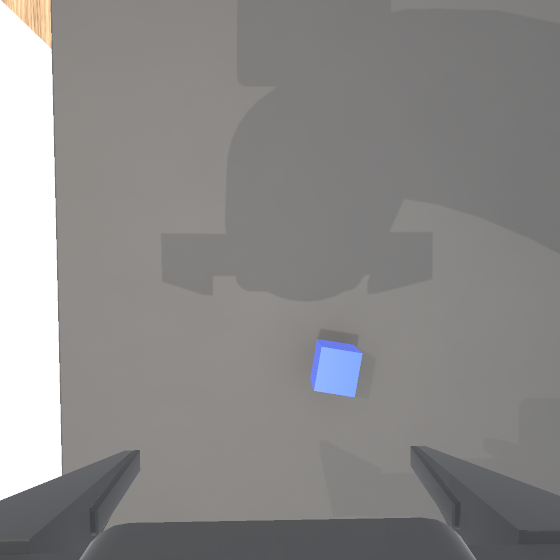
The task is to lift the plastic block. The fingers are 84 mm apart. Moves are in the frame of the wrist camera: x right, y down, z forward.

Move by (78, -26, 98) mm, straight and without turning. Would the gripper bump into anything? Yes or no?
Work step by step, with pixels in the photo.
Path of the gripper's tip: (275, 457) to (413, 331)
Height above the table: 136 mm to 38 mm
Nothing is in the way.
Answer: No

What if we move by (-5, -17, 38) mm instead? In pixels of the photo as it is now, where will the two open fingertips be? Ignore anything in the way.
(162, 375) and (366, 373)

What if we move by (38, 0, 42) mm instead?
(266, 412) and (465, 410)

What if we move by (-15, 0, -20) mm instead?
(54, 495) and (379, 489)

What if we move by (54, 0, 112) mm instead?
(298, 372) and (436, 370)
